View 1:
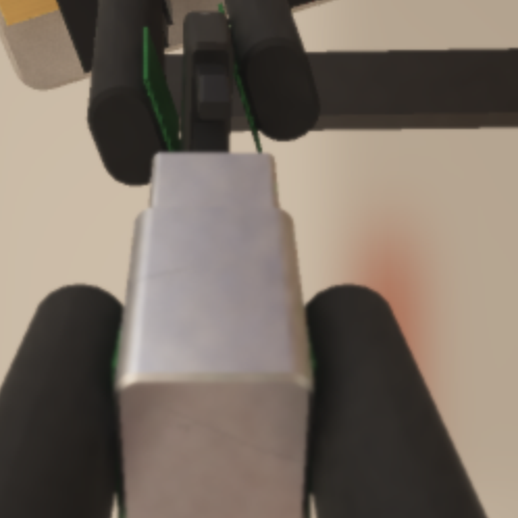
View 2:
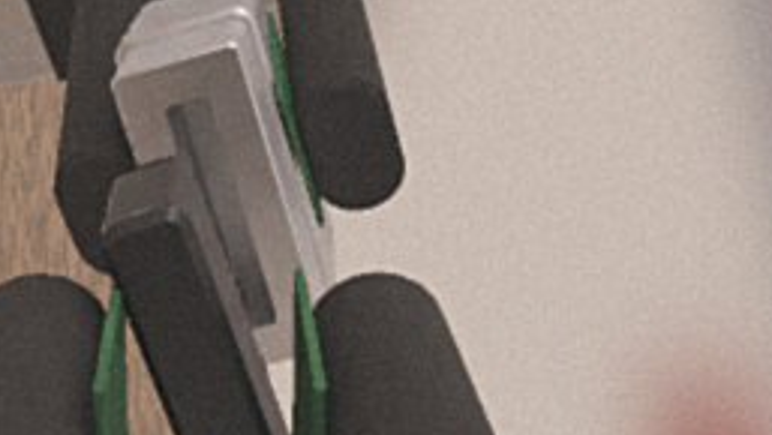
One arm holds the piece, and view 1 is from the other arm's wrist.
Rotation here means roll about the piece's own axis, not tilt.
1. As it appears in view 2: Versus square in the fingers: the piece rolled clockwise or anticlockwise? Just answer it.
anticlockwise
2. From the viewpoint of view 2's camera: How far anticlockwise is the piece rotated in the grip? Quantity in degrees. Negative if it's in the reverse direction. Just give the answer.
19
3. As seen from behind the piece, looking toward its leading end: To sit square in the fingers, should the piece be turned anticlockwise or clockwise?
clockwise
